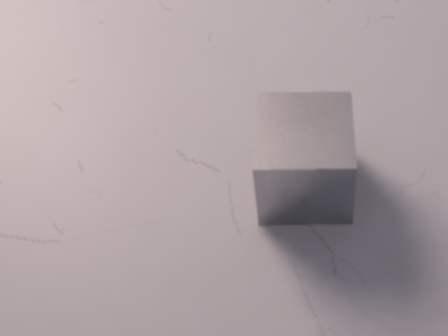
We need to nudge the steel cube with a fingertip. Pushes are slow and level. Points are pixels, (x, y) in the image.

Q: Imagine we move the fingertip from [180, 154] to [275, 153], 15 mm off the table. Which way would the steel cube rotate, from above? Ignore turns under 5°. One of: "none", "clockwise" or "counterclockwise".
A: none
